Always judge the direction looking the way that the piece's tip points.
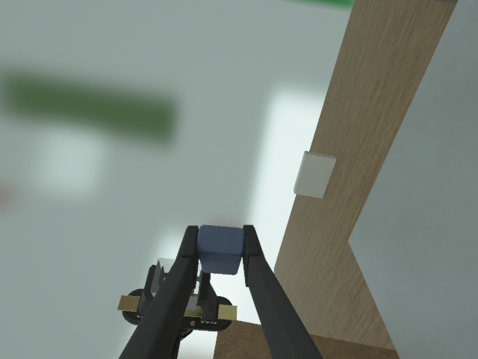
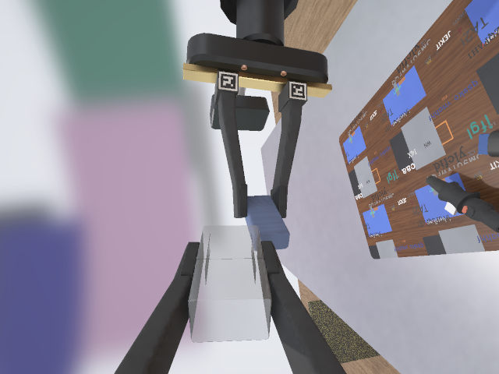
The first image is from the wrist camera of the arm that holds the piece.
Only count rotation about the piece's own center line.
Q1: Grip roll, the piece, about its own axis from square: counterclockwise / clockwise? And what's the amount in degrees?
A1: clockwise, 6°
